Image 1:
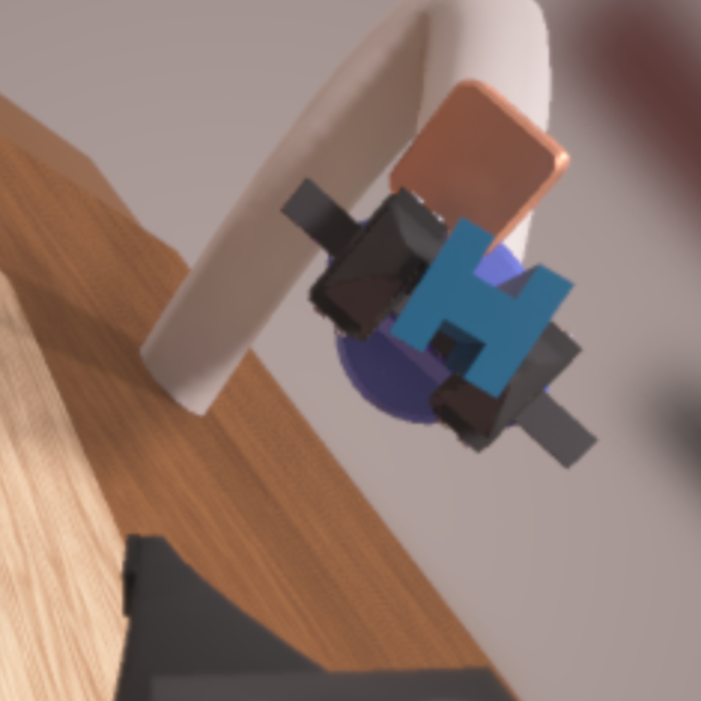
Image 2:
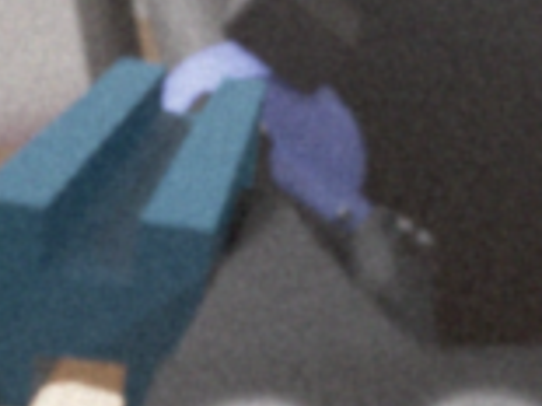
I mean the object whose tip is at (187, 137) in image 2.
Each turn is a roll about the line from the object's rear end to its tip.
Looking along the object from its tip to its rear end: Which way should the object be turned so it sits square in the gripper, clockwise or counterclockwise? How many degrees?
Clockwise, 10°
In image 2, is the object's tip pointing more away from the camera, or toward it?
Away
